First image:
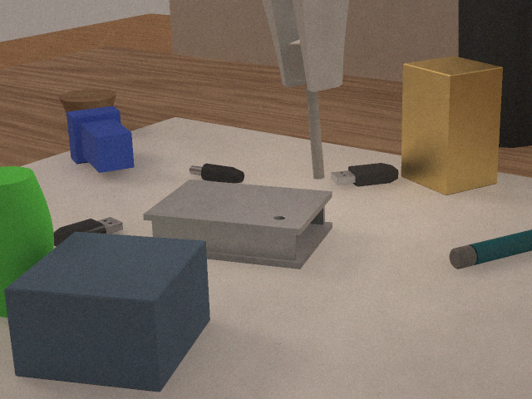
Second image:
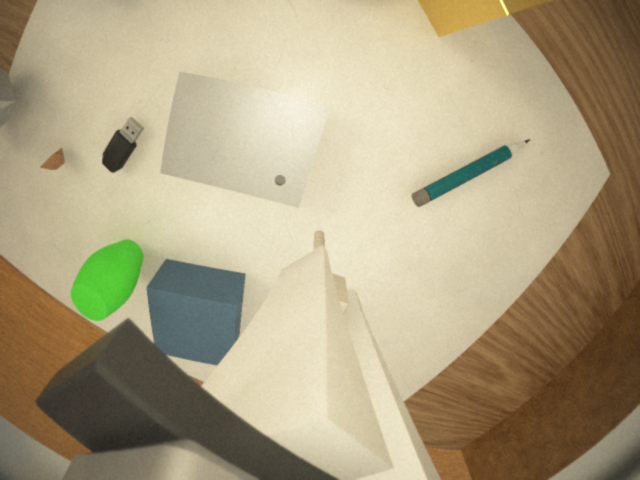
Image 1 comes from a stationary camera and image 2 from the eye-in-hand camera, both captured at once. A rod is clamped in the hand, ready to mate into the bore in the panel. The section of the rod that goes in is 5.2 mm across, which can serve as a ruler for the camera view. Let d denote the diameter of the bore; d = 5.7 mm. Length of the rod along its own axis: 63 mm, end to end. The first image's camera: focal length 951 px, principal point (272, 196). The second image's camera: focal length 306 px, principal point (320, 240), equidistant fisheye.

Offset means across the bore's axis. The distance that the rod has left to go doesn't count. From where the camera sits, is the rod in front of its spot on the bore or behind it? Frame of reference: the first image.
in front
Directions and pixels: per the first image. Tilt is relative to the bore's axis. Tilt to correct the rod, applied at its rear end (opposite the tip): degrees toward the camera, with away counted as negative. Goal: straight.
2.6°
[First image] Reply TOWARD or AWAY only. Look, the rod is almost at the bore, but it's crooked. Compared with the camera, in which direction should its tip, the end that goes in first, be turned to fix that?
AWAY
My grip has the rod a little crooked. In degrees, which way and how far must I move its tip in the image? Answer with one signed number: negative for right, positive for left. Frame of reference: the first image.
3.9°
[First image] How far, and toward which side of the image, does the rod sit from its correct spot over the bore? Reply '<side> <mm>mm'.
right 19.3mm
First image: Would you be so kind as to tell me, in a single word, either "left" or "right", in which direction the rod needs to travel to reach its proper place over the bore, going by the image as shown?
left
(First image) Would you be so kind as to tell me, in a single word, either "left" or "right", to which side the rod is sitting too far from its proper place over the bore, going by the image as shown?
right
